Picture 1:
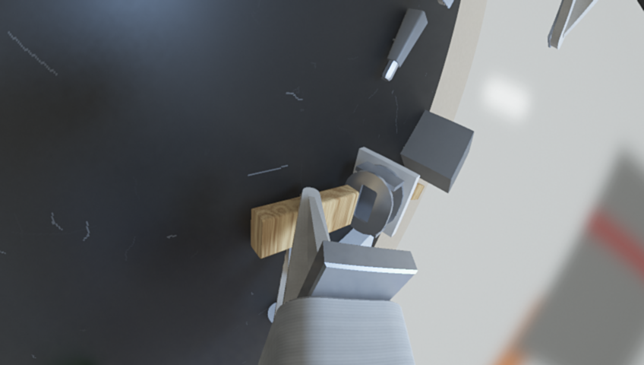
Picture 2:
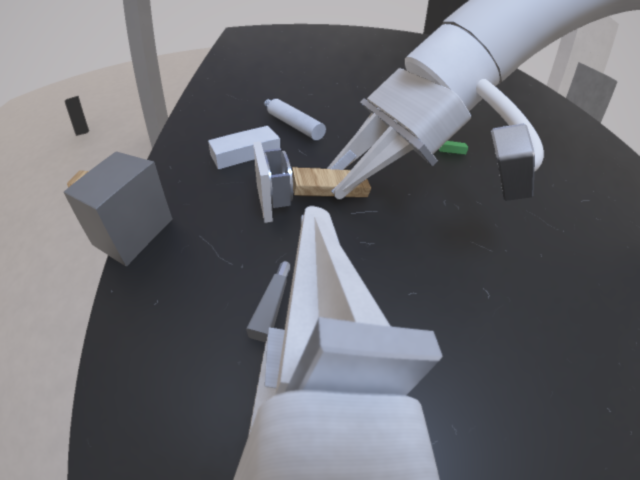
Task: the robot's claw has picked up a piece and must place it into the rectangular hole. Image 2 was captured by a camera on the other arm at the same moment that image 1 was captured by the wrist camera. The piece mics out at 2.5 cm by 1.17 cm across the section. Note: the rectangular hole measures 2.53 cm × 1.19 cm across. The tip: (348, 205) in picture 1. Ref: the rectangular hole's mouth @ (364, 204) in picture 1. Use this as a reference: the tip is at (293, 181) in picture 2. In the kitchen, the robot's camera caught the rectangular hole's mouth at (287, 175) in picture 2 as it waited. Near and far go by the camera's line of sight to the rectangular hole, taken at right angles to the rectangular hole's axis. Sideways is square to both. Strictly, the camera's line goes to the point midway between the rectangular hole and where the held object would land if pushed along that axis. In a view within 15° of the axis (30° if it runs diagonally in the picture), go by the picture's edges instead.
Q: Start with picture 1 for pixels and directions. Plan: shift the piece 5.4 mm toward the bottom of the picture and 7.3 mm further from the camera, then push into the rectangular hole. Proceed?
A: Not yet. That move goes the wrong way. Swing the piece's tail end 9° toward the bottom of the picture, pivoting on its tip. Turn it 3° clockwise, as seen from its tail end. Move the piece 5.4 mm toward the bottom of the picture and 7.3 mm nearer to the camera. Then slide it straight in.
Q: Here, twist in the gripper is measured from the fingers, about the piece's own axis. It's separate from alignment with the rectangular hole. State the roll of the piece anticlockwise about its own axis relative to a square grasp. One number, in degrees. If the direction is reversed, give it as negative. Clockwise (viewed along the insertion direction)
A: 10
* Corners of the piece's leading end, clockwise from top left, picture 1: (346, 183), (359, 192), (350, 225), (338, 216)
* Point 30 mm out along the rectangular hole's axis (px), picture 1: (334, 223)
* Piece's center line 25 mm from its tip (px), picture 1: (318, 214)
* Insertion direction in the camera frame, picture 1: [0.66, -0.29, 0.69]
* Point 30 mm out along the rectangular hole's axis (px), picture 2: (323, 171)
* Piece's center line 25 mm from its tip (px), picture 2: (322, 182)
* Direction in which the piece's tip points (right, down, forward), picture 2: [-0.96, 0.01, -0.28]
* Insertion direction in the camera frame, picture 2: [-0.96, 0.16, -0.22]
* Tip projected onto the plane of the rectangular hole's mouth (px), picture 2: (287, 181)
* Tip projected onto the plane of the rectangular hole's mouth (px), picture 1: (353, 202)
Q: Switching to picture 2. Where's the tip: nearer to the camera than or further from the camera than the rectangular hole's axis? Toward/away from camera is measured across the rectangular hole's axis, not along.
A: Further
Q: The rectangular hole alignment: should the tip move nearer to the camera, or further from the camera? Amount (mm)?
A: 7.6 mm nearer
